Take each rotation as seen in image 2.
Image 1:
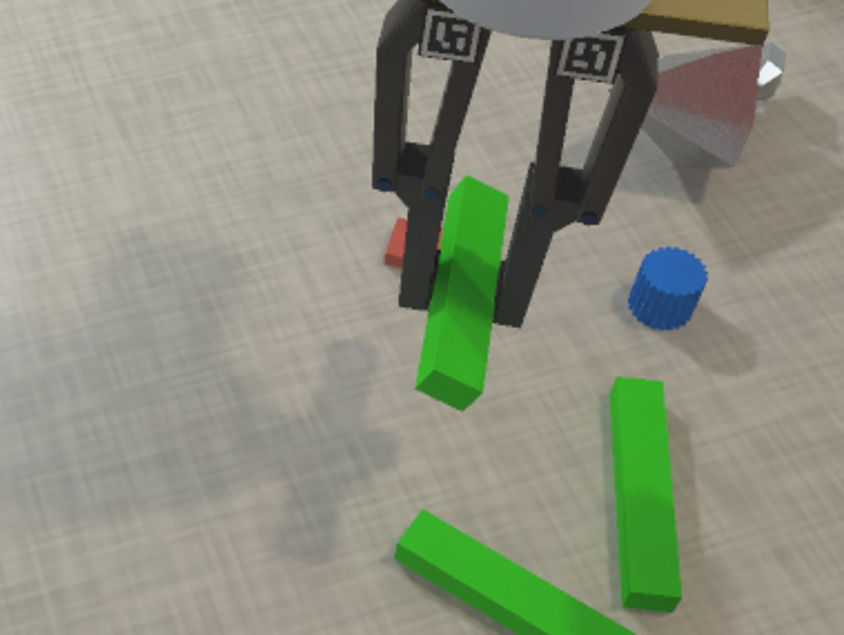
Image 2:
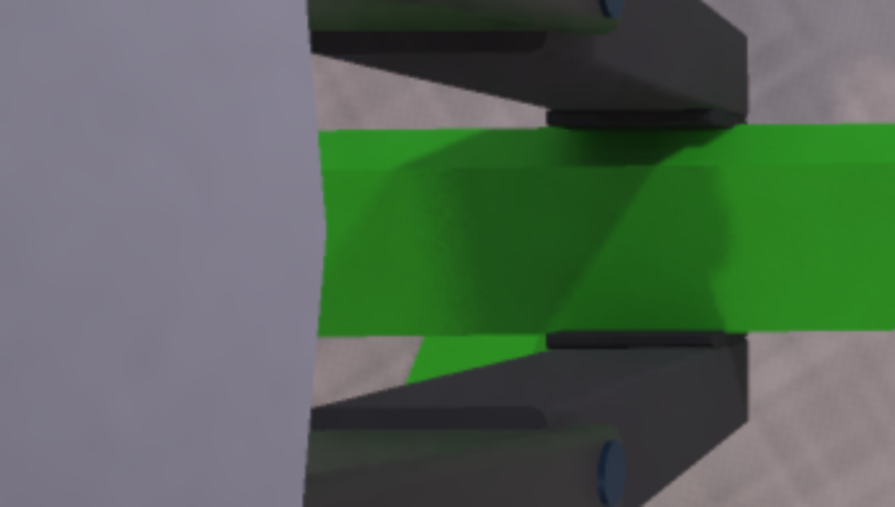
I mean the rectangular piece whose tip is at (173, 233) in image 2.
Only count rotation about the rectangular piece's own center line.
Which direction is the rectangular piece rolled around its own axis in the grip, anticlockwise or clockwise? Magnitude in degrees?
23° anticlockwise
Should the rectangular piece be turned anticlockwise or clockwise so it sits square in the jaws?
Clockwise
